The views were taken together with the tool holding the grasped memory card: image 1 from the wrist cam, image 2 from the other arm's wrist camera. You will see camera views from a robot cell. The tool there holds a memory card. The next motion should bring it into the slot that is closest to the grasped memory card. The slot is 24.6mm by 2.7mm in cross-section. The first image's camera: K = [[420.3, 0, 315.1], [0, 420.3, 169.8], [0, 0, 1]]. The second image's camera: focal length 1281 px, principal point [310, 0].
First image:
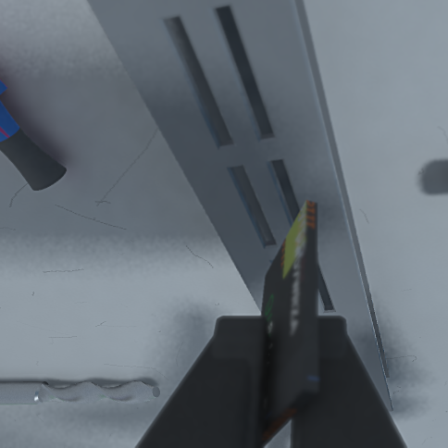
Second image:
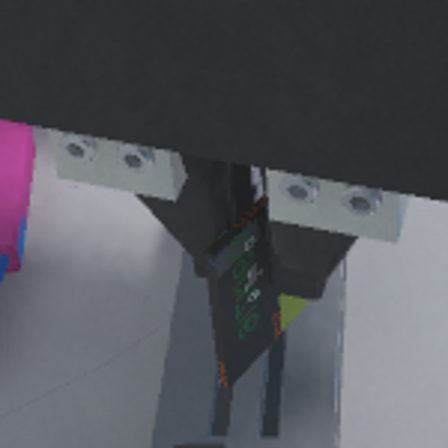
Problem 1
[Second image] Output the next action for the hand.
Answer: Roll the memory card 34° anticlockwise, as seen from its back end. Then slide it straight in.
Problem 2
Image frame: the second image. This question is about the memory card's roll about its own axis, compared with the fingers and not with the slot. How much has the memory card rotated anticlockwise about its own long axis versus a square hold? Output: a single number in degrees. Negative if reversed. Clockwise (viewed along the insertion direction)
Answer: -22
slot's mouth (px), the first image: [291, 205]
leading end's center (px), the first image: [289, 241]
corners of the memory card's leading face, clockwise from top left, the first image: [306, 199], [317, 202], [274, 277], [265, 275]
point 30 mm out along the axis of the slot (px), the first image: [279, 342]
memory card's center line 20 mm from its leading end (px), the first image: [282, 340]
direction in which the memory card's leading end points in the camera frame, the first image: [0.00, -0.65, 0.76]
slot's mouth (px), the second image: [274, 370]
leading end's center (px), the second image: [271, 335]
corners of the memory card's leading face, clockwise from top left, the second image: [311, 284], [321, 290], [229, 389], [219, 383]
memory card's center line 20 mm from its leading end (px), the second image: [266, 255]
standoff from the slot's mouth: 9.8 mm
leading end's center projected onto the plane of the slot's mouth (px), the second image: [275, 370]
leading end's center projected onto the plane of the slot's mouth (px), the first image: [292, 205]
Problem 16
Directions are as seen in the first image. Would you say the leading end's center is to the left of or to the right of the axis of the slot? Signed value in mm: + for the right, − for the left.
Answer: 0.2
